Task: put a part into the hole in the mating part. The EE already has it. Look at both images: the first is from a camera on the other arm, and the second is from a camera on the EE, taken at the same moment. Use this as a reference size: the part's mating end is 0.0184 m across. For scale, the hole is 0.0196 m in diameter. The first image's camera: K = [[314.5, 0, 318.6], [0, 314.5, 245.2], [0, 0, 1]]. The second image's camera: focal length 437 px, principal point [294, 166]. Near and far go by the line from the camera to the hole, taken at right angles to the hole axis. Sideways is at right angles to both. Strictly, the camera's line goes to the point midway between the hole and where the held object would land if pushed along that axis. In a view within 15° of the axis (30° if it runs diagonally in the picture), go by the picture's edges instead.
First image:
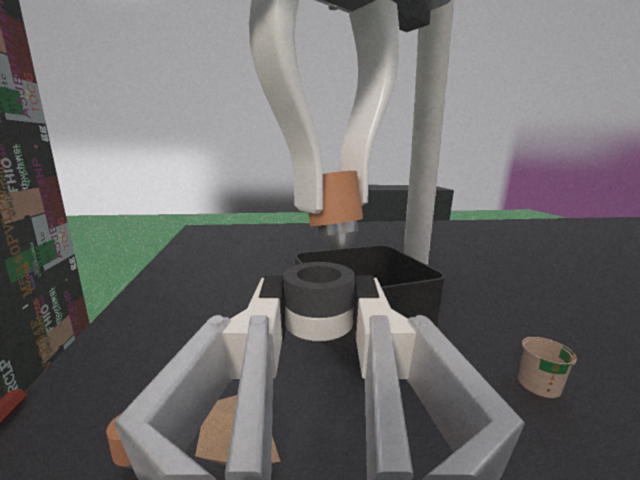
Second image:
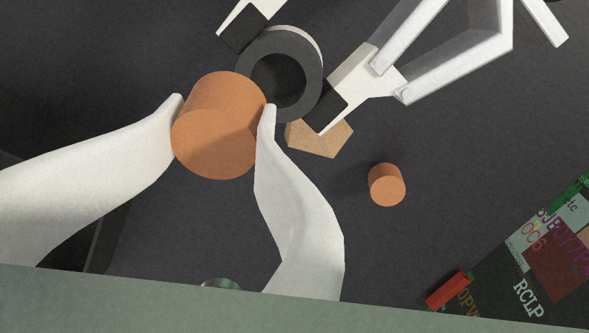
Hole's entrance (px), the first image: [319, 274]
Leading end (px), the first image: [339, 247]
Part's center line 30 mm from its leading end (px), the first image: [330, 181]
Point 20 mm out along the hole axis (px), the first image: [319, 229]
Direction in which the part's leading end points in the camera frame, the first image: [0.14, 0.98, 0.12]
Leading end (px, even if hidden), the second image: [236, 87]
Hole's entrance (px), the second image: [278, 81]
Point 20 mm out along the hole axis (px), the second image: [272, 99]
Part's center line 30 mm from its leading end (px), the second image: [215, 141]
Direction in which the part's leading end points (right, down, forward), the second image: [0.09, -0.63, 0.77]
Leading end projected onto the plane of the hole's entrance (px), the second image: [240, 79]
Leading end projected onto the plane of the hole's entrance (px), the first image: [339, 266]
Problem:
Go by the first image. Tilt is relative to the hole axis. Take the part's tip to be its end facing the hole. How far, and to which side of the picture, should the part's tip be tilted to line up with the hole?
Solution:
8.2° to the left
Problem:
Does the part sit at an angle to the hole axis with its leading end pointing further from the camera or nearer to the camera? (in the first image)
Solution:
Nearer
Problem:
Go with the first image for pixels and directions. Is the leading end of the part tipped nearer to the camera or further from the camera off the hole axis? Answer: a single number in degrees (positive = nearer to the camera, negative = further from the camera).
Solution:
+9.9
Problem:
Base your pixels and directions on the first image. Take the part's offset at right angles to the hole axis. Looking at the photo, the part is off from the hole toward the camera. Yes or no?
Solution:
No
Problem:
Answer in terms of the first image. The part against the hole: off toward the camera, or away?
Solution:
away
